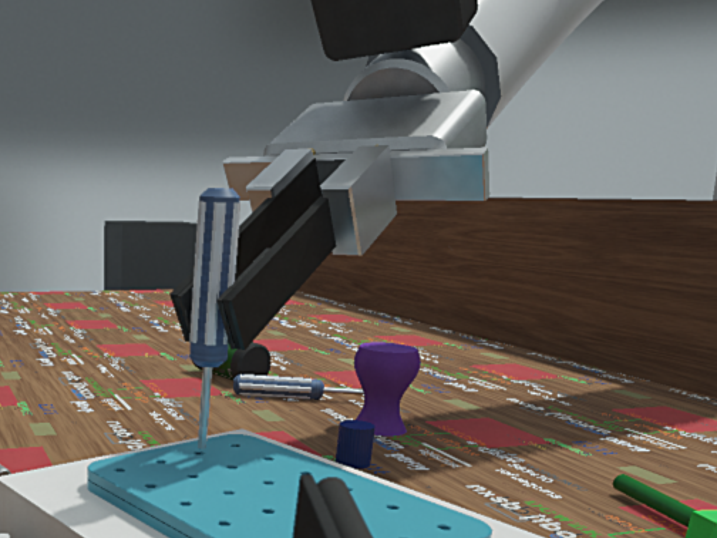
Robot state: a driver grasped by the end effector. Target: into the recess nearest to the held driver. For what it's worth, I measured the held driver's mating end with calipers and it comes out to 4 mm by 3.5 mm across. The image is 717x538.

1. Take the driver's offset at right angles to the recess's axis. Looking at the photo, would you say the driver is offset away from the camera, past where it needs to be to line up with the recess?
No
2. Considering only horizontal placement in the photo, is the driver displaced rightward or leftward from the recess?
It's displaced rightward.
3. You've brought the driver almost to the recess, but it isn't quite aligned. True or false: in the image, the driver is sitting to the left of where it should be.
False
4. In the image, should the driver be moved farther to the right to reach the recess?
No
